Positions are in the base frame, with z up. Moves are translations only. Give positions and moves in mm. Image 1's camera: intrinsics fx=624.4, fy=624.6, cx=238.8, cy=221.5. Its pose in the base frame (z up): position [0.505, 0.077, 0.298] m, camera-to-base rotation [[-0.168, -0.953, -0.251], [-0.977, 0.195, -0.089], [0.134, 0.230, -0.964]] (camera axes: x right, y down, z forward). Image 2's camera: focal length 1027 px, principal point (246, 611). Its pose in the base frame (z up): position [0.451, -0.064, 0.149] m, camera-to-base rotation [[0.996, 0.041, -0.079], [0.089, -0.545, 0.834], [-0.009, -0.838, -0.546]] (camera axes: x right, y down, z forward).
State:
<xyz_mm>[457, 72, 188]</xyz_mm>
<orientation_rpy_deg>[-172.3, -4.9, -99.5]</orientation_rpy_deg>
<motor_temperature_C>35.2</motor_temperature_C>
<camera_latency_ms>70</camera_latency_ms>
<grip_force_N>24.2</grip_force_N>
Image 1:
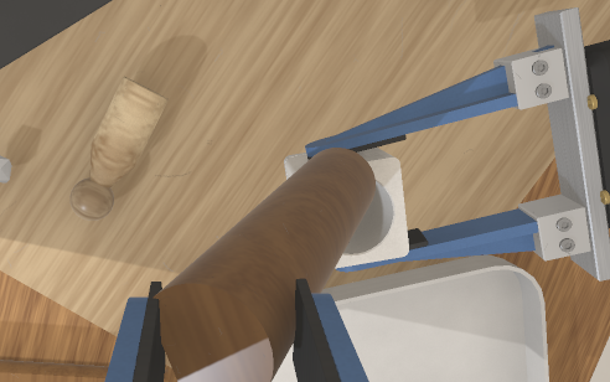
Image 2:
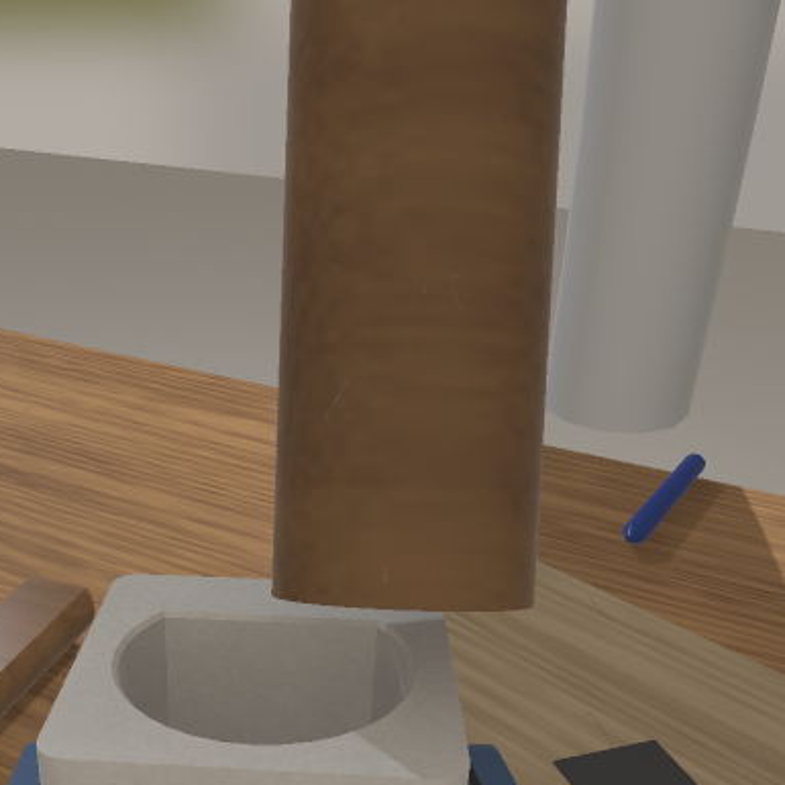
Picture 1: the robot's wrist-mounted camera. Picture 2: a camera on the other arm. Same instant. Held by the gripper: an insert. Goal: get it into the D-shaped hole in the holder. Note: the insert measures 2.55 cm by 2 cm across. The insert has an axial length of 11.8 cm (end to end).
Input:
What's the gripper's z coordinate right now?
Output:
188
